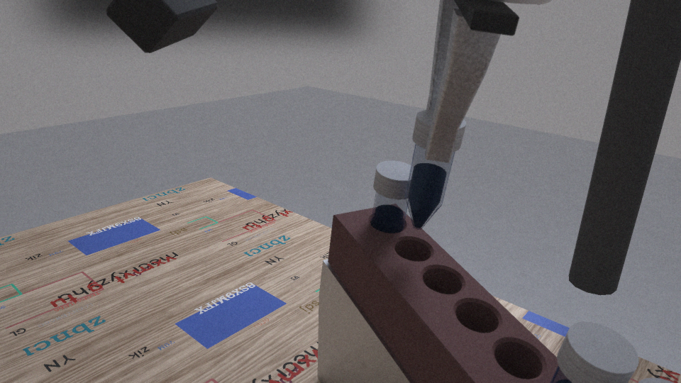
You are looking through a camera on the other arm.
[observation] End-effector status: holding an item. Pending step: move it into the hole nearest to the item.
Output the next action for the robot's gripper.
It's lined up and straight, so guide it straight in.
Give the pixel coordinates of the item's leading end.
(417, 227)
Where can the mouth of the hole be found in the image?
(413, 248)
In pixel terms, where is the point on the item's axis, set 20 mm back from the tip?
(424, 194)
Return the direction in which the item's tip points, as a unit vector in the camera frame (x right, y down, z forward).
[-0.10, 0.86, 0.50]
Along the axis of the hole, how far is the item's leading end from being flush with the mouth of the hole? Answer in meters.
0.0139 m
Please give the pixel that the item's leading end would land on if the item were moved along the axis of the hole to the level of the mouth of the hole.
(412, 248)
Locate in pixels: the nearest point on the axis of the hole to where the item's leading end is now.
(417, 227)
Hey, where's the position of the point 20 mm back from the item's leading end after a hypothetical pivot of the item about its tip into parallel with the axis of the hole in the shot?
(424, 194)
